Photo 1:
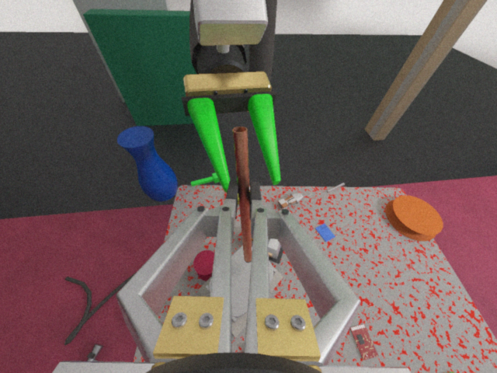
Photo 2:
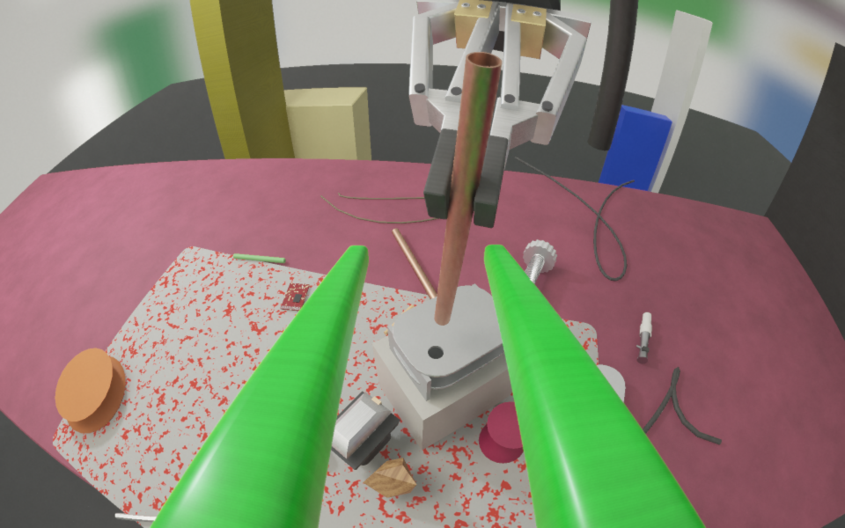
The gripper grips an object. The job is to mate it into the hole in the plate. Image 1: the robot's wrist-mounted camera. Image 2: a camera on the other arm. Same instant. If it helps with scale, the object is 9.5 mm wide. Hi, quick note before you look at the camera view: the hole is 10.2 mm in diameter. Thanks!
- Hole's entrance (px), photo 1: (248, 258)
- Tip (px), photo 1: (248, 258)
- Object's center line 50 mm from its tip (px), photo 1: (246, 231)
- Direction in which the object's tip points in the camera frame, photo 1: [0.03, 0.77, 0.64]
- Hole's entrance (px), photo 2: (435, 352)
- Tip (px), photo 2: (442, 318)
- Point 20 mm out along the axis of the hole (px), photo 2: (437, 334)
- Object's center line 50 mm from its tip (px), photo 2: (449, 274)
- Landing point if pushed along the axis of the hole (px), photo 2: (439, 343)
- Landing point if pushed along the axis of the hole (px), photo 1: (247, 264)
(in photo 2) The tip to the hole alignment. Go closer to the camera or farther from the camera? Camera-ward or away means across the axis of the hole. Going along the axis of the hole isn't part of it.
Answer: Closer
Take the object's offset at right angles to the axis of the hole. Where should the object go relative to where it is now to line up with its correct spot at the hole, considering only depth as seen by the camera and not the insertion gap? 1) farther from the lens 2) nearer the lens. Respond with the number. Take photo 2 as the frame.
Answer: 2
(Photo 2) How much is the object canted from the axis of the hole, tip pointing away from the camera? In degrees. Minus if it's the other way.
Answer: 13
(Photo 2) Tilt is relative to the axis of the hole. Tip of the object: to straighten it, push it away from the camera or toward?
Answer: Toward
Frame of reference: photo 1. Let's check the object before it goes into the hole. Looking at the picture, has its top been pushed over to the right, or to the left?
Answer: Left
